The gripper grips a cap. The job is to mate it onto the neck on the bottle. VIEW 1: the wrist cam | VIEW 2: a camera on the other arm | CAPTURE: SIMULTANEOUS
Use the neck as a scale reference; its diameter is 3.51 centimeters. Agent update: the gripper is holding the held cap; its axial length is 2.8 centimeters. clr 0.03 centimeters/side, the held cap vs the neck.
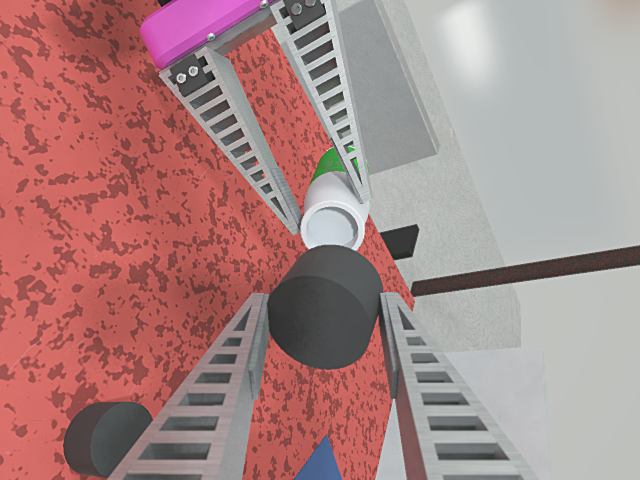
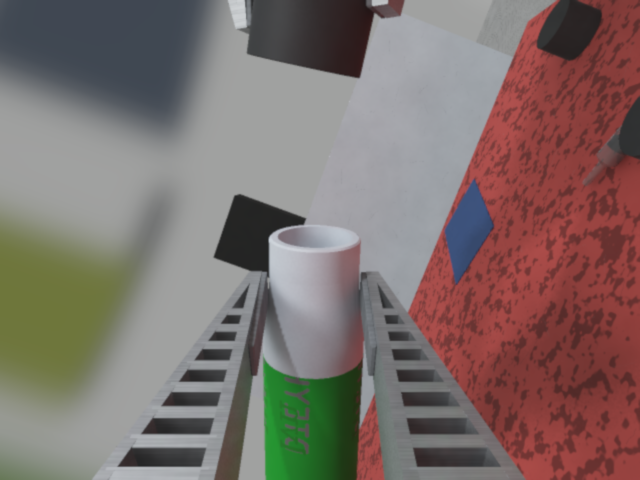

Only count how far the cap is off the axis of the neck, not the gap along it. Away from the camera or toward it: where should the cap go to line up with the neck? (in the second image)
Toward it
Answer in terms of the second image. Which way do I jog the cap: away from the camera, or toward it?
toward
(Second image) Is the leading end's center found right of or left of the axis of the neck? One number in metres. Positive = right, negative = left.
-0.0049
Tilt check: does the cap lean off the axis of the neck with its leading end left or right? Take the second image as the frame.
Left
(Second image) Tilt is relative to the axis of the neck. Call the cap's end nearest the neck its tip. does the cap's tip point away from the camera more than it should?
yes
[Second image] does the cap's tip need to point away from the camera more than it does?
no
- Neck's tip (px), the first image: [332, 231]
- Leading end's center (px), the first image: [335, 288]
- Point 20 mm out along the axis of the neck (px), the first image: [329, 246]
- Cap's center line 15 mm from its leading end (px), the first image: [325, 306]
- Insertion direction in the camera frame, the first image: [0.09, -0.40, 0.91]
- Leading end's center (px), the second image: [303, 66]
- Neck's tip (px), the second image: [315, 236]
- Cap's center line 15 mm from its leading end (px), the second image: [312, 19]
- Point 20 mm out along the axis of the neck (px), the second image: [316, 184]
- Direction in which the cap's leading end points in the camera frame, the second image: [-0.20, 0.91, 0.36]
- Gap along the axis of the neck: 0.0612 m
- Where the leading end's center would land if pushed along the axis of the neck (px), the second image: [302, 234]
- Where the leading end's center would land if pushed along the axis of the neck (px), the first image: [342, 232]
